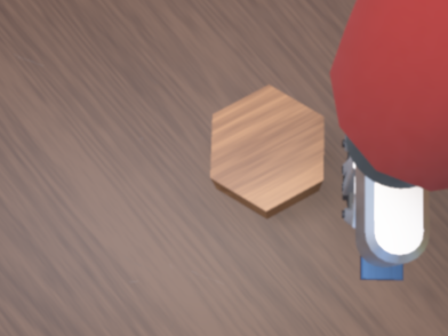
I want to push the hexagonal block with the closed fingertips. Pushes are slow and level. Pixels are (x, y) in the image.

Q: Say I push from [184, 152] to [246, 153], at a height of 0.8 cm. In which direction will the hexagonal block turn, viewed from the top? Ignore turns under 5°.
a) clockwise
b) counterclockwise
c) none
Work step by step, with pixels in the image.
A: In the image, it goes mostly right.
The center of mass is at [267, 154].
The push's line passes through the center of mass.
Pushing right, through the center of mass, slides it with almost no turn.
Answer: c
